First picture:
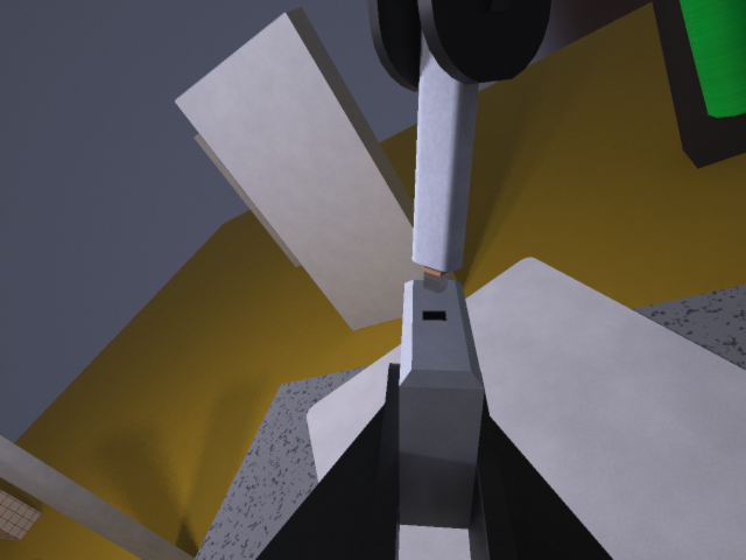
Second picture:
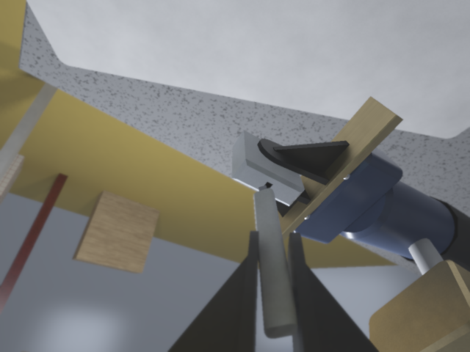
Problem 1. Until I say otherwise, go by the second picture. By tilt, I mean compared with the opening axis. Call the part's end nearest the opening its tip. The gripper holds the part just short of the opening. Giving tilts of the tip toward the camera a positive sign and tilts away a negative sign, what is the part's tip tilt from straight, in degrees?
-2°
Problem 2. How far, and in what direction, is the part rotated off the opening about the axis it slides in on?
38 degrees clockwise
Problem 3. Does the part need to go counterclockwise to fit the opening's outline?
Yes
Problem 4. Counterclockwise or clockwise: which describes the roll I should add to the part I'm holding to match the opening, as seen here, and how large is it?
Counterclockwise, 38°.
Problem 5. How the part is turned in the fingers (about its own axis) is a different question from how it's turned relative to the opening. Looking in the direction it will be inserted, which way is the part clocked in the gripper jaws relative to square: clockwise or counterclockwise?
Counterclockwise
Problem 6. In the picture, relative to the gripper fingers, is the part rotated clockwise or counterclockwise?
It's rotated counterclockwise.
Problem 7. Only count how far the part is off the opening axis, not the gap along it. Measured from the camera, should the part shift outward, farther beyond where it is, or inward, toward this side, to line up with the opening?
Outward
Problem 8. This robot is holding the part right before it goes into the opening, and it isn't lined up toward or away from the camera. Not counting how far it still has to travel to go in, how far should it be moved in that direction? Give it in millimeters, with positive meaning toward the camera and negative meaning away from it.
-2.1 mm
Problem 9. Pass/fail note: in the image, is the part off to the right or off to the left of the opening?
Off to the left
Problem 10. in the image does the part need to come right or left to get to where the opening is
right
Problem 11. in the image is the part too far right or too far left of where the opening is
too far left
